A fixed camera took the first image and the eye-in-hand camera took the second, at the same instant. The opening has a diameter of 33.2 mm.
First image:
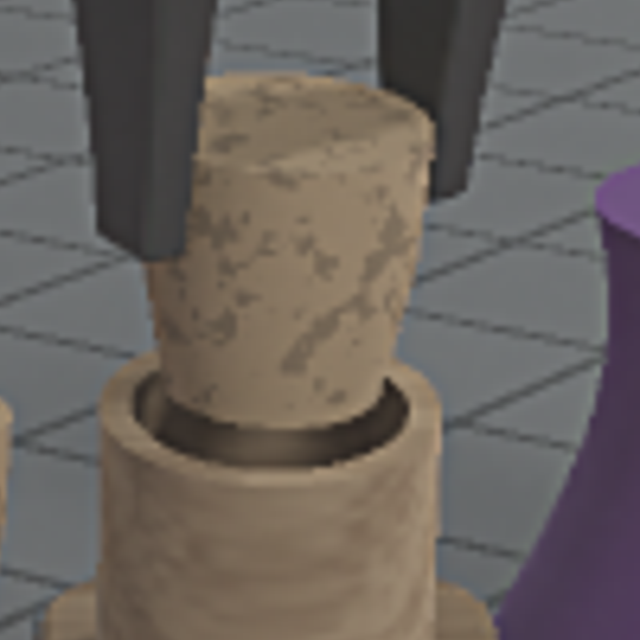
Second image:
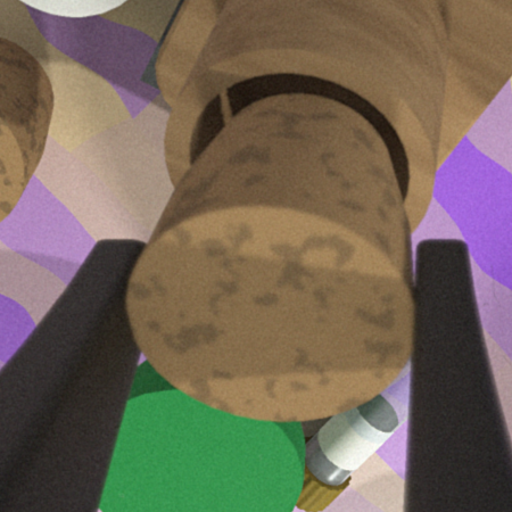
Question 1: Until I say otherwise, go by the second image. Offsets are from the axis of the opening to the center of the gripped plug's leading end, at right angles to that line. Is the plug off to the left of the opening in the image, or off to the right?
It's off to the right.

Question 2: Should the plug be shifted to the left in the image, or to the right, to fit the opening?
It should be shifted to the left.

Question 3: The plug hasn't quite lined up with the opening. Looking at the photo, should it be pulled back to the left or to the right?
It should be pulled back to the left.

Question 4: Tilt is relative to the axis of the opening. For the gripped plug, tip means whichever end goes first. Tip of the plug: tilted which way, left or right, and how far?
2.6° to the left

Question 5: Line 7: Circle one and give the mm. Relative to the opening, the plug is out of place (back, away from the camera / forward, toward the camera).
Forward, toward the camera, 1.5 mm

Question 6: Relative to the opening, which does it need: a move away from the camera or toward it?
away

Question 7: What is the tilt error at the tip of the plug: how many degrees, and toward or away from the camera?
3.0° away from the camera

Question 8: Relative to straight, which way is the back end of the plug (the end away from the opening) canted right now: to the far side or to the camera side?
Camera side

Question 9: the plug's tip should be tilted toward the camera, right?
yes
